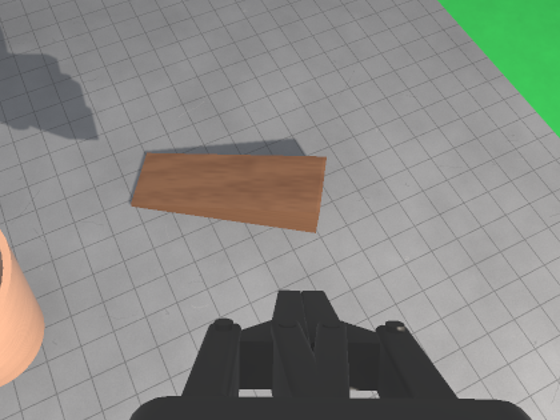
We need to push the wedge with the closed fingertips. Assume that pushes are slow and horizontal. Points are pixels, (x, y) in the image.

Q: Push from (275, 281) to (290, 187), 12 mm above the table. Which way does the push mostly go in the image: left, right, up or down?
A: up

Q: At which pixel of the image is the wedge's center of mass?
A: (252, 189)

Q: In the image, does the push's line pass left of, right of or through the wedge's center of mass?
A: Right of it

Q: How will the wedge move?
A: It slides, and turns counterclockwise by about 20° (seen from above).
